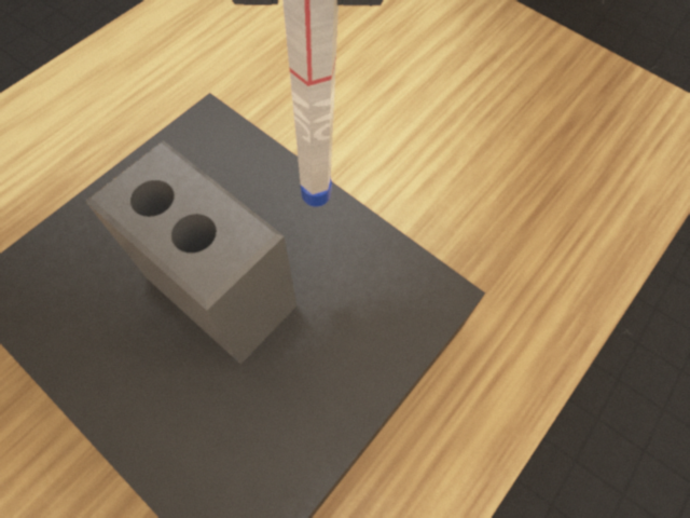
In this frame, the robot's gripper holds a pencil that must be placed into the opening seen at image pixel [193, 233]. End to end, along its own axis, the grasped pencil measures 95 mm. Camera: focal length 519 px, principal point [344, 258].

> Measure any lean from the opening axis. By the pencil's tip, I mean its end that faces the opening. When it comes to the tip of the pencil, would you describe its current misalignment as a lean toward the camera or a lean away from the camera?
Away
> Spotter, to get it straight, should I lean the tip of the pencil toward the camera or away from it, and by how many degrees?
Toward the camera, 11.4°
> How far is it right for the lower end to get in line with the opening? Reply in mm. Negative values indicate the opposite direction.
-35.5
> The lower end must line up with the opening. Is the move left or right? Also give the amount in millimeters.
35.5 mm left
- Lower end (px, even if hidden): [316, 194]
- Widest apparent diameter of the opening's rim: 46 px
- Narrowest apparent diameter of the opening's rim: 38 px
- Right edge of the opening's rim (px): [216, 227]
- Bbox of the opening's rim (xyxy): [171, 213, 216, 253]
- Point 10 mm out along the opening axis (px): [184, 215]
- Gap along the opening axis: 13.2 mm
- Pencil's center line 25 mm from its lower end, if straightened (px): [312, 133]
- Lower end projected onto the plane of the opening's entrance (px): [317, 218]
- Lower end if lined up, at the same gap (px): [181, 209]
